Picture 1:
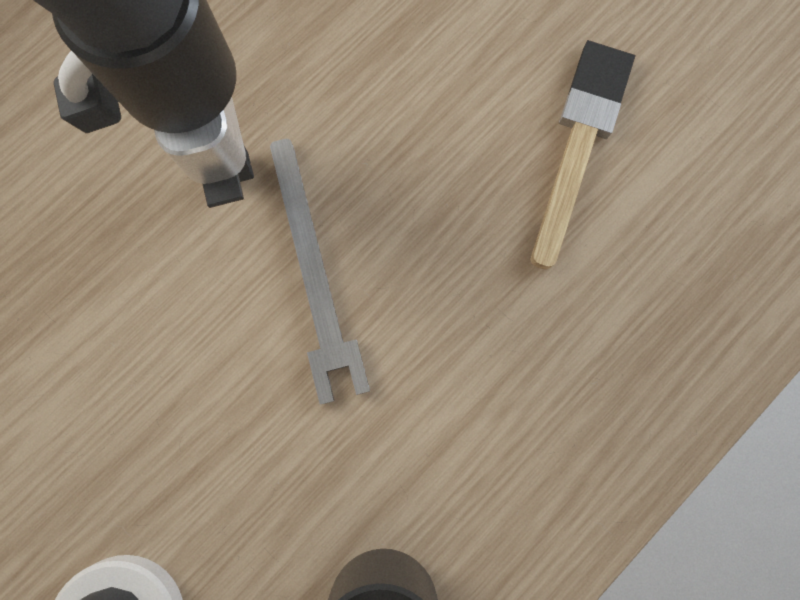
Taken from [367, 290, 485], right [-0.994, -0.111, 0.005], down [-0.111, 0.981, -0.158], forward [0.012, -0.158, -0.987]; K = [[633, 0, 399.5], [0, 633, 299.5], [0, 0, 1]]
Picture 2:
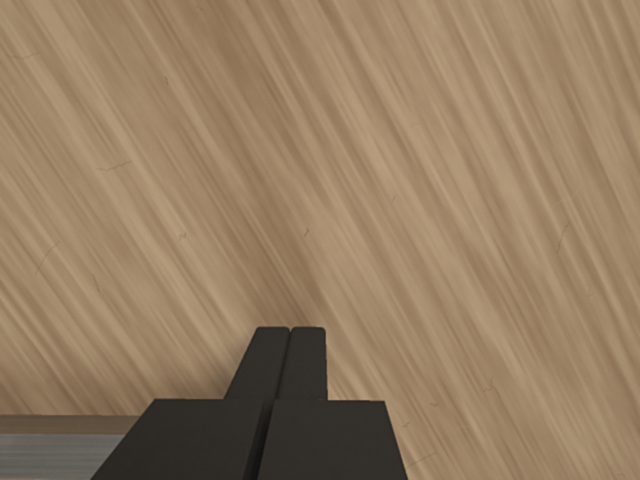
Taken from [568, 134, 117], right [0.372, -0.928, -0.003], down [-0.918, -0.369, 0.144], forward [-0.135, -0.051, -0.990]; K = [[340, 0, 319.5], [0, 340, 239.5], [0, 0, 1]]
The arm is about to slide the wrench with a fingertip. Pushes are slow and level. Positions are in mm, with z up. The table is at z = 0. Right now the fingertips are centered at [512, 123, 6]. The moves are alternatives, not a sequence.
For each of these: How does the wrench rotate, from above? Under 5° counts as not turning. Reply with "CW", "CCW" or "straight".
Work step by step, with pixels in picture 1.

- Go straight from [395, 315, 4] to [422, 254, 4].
Center of mass: [315, 278]
Path: [355, 430] to [330, 345]
Looking along the push, its line passes 3 mm left of the center of mass.
That leaves almost no lever to turn it.
Answer: straight

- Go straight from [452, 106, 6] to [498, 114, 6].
Center of mass: [315, 278]
Path: [316, 156] to [258, 159]
Looking along the push, its line passes 98 mm right of the center of mass.
Pushing on the right turns it counterclockwise.
Answer: CCW

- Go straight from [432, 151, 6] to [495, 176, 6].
Center of mass: [315, 278]
Path: [334, 213] to [250, 234]
Looking along the push, its line passes 46 mm right of the center of mass.
Pushing on the right turns it counterclockwise.
Answer: CCW

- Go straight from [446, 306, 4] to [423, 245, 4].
Center of mass: [315, 278]
Path: [289, 410] to [330, 332]
Looking along the push, its line passes 30 mm right of the center of mass.
Pushing on the right turns it counterclockwise.
Answer: CCW

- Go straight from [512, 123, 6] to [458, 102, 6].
Center of mass: [315, 278]
Path: [238, 168] to [310, 150]
Looking along the push, its line passes 102 mm left of the center of mass.
Pushing on the left turns it clockwise.
Answer: CW
